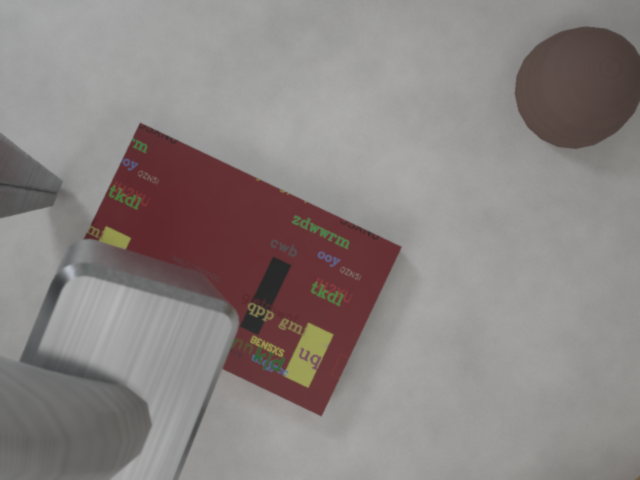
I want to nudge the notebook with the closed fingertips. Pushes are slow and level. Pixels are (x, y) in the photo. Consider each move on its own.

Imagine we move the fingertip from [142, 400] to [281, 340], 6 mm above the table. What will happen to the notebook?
It slides, and turns counterclockwise by about 20° (seen from above).

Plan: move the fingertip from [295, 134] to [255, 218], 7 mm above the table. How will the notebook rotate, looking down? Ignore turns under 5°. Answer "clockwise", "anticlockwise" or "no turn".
no turn

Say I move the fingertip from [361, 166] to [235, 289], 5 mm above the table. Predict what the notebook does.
It slides, and turns clockwise by about 15° (seen from above).

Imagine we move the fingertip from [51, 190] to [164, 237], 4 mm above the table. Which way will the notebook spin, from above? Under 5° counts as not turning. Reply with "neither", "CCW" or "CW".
neither

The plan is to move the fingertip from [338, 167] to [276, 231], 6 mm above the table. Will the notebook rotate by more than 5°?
No.

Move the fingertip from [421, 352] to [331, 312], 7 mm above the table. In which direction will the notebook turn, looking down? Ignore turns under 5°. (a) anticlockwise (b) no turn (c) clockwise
b
